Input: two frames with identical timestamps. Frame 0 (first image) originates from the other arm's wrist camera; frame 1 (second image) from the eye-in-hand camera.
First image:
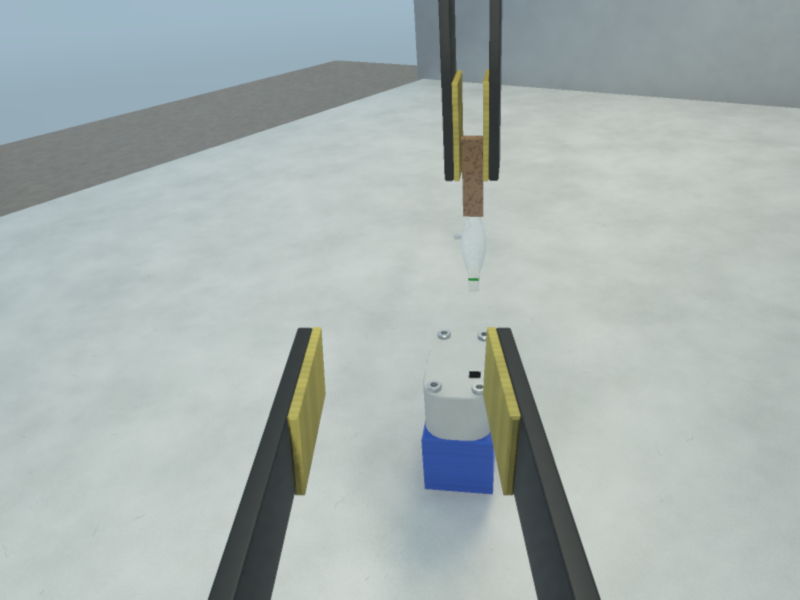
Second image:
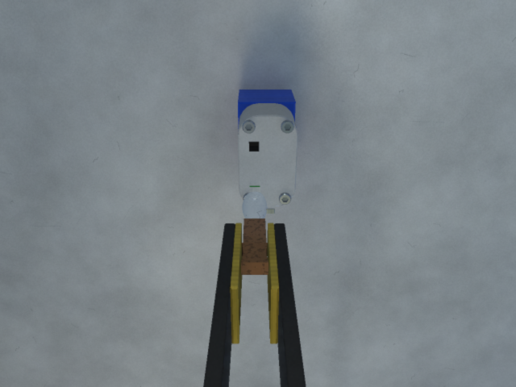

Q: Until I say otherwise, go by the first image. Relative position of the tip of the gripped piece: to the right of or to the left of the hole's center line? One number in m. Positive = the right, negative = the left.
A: 0.0001
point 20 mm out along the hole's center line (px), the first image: (474, 335)
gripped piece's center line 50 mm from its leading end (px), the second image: (254, 247)
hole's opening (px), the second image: (254, 146)
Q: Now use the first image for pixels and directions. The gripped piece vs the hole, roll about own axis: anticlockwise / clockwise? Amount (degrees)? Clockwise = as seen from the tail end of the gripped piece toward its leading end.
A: Unclear from this view: probably between 22.0° clockwise and 7.0° anticlockwise. A closer look or another angle would help.
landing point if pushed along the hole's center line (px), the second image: (254, 151)
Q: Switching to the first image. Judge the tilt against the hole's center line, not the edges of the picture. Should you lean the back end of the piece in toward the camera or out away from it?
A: away
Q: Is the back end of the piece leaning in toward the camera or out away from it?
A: toward
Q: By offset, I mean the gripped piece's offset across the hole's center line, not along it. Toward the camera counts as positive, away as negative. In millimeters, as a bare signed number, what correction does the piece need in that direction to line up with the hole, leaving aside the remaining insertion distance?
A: 2.8
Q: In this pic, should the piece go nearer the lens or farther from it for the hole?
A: Nearer
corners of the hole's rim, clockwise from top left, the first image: (469, 371), (480, 371), (480, 378), (468, 377)
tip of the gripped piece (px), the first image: (474, 289)
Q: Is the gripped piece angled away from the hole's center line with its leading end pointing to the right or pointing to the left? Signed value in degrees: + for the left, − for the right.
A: 0.2
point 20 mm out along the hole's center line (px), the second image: (254, 161)
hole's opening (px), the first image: (474, 374)
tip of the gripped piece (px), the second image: (254, 185)
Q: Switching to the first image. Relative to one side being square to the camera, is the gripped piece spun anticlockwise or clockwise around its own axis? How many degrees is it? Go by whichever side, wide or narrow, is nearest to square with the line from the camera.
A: Unclear from this view: probably between 15.0° clockwise and 23.0° anticlockwise. A closer look or another angle would help.
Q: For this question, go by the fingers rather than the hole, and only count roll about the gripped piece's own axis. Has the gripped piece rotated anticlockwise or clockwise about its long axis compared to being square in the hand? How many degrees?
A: Hard to tell from this view: somewhere between 20.0° clockwise and 10.0° anticlockwise. I'd look again from closer, or from another side.
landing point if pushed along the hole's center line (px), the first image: (475, 370)
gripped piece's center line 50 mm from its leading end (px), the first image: (472, 169)
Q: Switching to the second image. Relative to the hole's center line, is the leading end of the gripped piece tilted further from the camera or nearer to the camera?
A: further
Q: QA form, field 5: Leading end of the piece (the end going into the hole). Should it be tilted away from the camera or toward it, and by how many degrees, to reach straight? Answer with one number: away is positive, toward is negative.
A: -1.6°
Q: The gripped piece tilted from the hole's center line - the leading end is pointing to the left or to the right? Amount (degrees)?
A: right, 0.3°
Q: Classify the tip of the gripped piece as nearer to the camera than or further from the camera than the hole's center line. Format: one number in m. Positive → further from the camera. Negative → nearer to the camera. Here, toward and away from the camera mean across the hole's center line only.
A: 0.0028
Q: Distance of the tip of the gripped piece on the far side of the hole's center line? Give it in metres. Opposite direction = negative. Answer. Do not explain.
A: 0.0028
